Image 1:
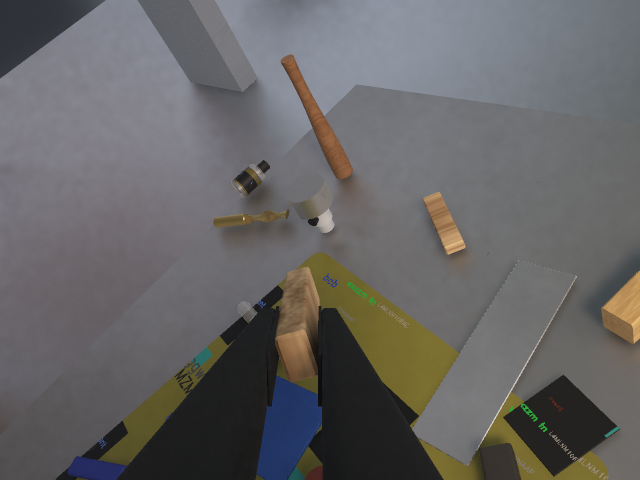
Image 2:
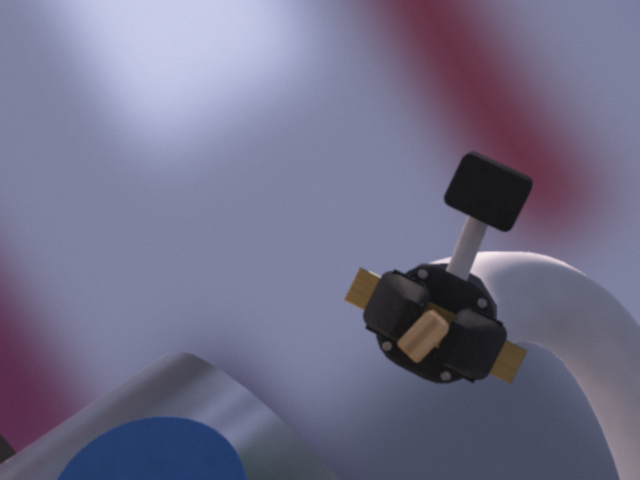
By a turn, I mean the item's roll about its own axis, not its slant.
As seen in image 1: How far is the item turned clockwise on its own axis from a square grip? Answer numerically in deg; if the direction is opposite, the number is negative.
-17.0
